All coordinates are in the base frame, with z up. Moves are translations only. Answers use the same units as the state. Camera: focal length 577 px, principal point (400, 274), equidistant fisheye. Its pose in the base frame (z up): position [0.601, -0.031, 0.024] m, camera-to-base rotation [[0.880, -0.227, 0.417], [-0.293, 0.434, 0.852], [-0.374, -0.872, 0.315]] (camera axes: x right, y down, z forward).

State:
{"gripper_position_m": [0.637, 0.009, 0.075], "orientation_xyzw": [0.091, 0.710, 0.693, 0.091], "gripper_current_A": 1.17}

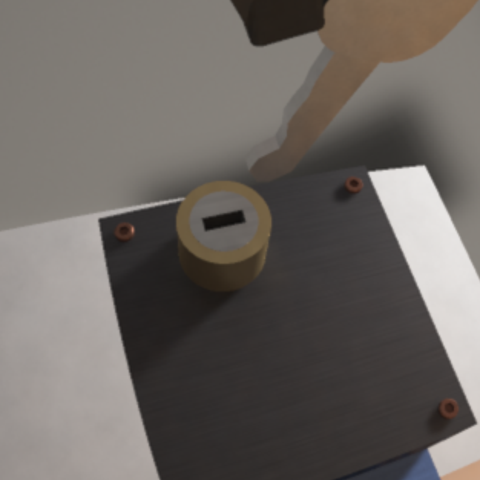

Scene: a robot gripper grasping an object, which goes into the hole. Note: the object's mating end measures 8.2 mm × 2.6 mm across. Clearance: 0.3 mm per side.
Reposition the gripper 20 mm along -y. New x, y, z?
[0.637, -0.011, 0.075]
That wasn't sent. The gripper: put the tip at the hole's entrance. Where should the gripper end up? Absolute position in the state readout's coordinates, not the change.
[0.632, 0.030, 0.080]
